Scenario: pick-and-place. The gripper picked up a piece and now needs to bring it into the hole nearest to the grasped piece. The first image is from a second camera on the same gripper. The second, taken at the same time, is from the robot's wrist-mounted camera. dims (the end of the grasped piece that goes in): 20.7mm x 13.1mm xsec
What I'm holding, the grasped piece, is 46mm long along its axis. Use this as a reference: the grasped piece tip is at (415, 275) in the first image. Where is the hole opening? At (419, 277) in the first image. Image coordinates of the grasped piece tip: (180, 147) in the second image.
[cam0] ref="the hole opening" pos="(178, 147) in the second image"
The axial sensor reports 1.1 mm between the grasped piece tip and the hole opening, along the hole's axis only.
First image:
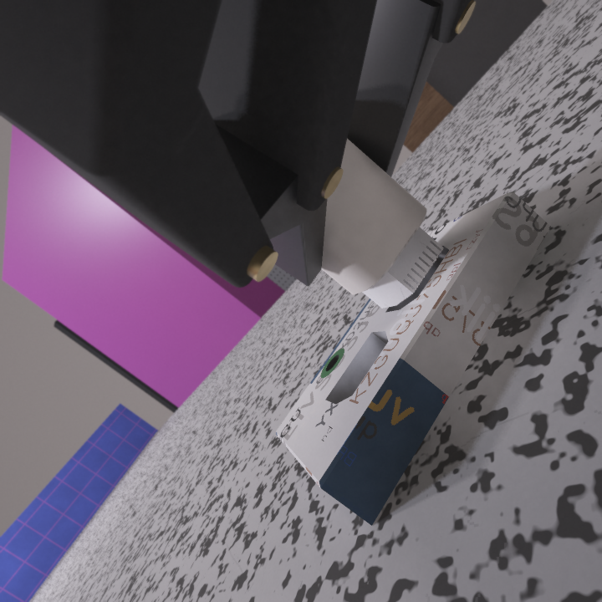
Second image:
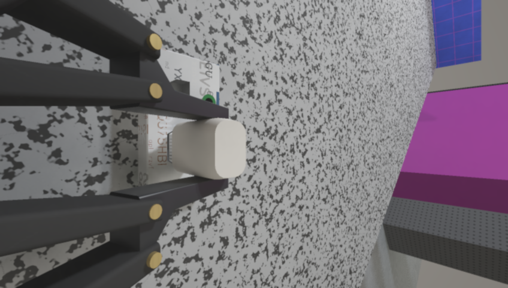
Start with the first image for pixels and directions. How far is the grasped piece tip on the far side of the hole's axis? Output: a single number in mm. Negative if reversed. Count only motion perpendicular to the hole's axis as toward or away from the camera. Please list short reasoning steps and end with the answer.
The first image: leading end at (415, 275), hole at (419, 277)
The second image: leading end at (180, 147), hole at (178, 147)
Let g be the gap along the axis, d the offset away from the first image's camera, and s the offset downward in the first image
s ≈ 0.2 mm
In the first image it looks 1.1 mm out along the axis: 0.95 g + 0.3 d = 1.1
In the second image it looks 0.7 mm out along the axis: 0.45 g + 0.81 d + 0.37 s = 0.7
Solving: g = 1.1 mm, d = 0.2 mm
=> 0.2
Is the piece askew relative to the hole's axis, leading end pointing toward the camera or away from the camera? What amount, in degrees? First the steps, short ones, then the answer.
If it were straight, the piece would be seen about 73° from end-on
It's seen about 73° from end-on
Its tail end leans 73 - 73 = 0°
=> 0 deg
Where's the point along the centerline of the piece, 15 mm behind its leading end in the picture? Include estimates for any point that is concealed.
(371, 238)
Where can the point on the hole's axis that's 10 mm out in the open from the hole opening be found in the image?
(390, 253)
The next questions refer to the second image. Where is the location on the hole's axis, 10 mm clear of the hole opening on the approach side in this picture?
(187, 147)
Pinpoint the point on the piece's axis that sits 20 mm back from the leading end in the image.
(199, 147)
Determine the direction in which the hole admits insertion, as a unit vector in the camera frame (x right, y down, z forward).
[-0.71, -0.01, 0.71]
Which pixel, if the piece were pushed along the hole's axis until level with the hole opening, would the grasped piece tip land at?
(179, 147)
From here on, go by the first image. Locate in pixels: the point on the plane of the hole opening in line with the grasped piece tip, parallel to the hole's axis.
(418, 278)
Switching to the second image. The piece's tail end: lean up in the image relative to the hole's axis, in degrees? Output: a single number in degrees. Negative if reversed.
0
